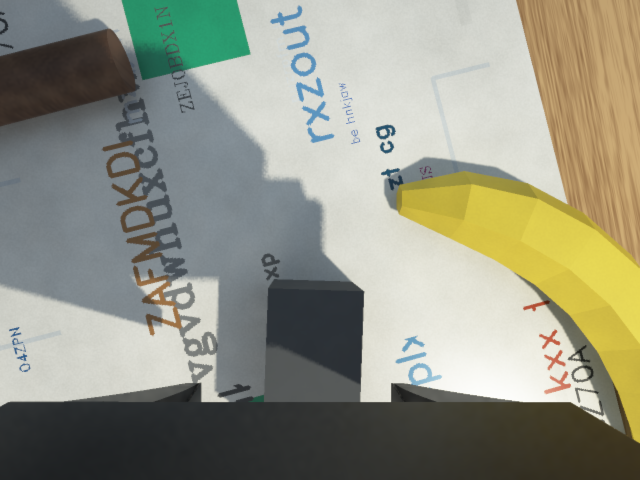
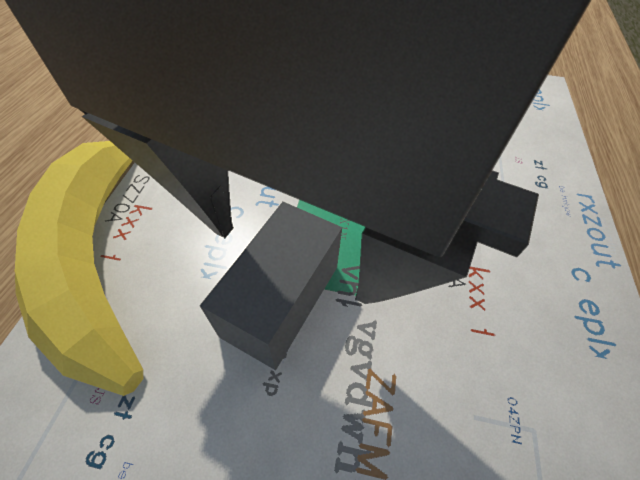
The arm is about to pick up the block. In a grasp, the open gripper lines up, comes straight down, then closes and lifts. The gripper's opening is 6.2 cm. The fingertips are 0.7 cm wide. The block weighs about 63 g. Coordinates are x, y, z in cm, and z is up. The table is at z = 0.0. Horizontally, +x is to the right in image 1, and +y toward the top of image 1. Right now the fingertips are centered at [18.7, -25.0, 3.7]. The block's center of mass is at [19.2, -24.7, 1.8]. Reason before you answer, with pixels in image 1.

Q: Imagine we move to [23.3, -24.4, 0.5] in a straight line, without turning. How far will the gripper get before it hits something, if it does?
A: Path of the gripper's tip: [297, 392] to [412, 349]
Height above the table: 3.7 cm to 0.5 cm
After 2.5 cm, a finger hits the block at [264, 392].
Answer: About 2.5 cm
